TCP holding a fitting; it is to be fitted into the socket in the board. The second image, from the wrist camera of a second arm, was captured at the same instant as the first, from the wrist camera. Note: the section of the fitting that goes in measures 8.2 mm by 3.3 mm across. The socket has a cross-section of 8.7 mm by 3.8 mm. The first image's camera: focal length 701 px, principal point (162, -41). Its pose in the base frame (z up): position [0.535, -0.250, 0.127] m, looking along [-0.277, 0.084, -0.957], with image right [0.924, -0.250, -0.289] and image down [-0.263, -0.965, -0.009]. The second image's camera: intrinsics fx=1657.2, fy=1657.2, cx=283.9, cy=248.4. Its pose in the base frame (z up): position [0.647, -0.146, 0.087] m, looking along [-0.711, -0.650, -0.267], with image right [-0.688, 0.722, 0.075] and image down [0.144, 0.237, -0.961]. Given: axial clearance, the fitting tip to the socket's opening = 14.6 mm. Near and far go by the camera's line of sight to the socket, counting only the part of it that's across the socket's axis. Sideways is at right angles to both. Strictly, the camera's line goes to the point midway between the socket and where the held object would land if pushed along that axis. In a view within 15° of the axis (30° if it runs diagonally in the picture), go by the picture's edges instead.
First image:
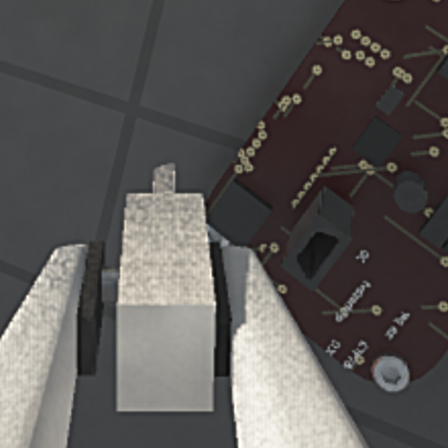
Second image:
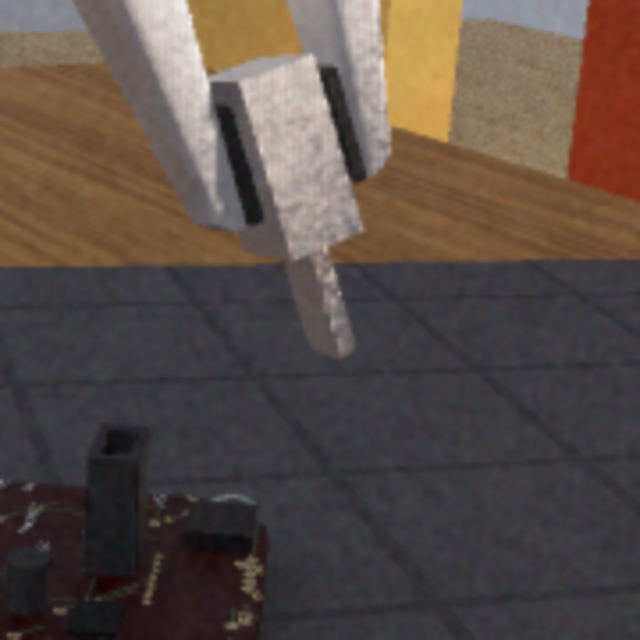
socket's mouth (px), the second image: (120, 441)
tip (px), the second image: (335, 351)

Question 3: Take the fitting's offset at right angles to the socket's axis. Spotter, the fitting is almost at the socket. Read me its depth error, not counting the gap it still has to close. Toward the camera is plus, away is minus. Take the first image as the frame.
+2.5 mm

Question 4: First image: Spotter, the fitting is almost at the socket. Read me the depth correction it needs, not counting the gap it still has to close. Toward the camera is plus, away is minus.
-2.5 mm
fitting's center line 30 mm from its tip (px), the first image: (165, 310)
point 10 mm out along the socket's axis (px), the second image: (124, 369)
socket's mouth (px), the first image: (315, 252)
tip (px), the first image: (163, 182)

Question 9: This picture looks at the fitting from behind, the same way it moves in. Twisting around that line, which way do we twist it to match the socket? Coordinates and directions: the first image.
Clockwise.

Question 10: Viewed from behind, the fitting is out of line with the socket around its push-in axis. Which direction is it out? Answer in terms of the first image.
Counterclockwise

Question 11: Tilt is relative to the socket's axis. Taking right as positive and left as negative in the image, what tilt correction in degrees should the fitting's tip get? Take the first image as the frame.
20°

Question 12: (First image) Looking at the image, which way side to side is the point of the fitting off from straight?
Left
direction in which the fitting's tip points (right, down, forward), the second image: [0.28, 0.93, 0.23]
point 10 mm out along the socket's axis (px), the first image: (310, 277)
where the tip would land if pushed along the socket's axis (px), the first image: (186, 158)
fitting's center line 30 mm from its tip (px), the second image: (269, 128)

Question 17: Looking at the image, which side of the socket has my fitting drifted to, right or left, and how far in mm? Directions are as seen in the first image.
Left, 26.8 mm
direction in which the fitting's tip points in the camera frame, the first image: [-0.01, -0.19, 0.98]

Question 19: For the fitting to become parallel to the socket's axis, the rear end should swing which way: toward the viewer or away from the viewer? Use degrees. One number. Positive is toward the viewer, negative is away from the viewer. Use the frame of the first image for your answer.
3
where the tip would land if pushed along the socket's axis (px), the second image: (326, 457)
